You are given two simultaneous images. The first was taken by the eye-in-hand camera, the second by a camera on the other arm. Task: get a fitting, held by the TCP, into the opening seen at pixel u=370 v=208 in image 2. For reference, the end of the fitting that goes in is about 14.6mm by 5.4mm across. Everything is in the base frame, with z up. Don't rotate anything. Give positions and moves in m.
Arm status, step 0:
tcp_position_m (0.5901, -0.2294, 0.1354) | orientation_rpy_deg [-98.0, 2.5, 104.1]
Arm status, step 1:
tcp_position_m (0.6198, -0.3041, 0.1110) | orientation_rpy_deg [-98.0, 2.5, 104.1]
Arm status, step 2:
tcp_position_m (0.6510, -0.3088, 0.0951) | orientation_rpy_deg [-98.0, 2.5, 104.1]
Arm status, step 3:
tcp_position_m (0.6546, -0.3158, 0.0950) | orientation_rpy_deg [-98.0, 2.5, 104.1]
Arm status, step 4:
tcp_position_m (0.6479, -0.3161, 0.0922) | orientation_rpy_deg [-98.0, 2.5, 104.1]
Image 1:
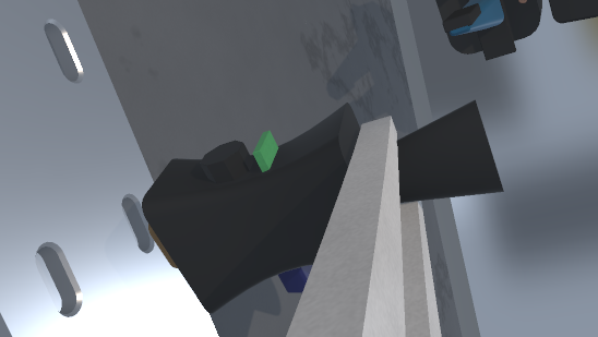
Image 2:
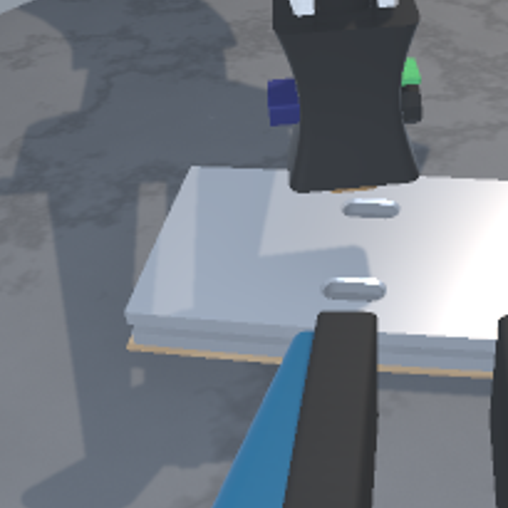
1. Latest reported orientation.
[-98.0, 2.5, 104.1]
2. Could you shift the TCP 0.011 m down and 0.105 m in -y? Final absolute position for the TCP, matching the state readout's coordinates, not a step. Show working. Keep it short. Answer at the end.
Now at (0.6479, -0.3161, 0.0922)
Move by (0.0000, -0.1050, -0.0110)
x: 0.6479 + 0.0000 = 0.6479
y: -0.3161 - 0.1050 = -0.4211
z: 0.0922 - 0.0110 = 0.0812
Answer: (0.6479, -0.4211, 0.0812)
